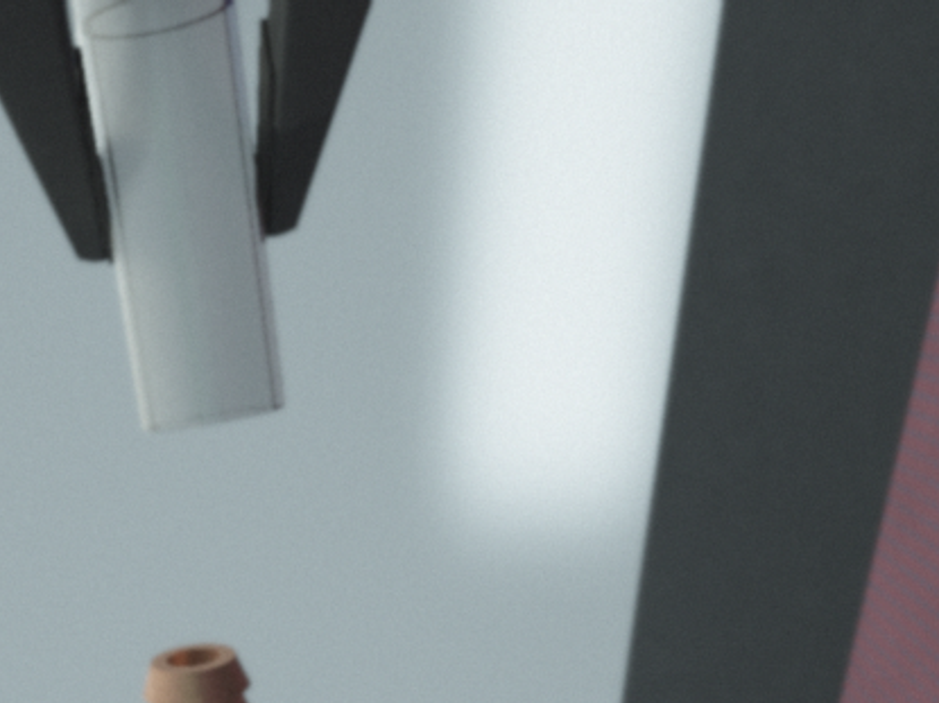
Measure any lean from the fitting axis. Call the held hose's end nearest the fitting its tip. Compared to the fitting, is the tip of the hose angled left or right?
Right.
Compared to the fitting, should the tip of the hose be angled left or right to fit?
Left.
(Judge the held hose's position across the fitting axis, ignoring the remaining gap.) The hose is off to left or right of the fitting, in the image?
Right
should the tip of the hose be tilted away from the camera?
yes
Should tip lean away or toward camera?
away
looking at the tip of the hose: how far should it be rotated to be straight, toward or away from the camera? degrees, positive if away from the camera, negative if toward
+4°
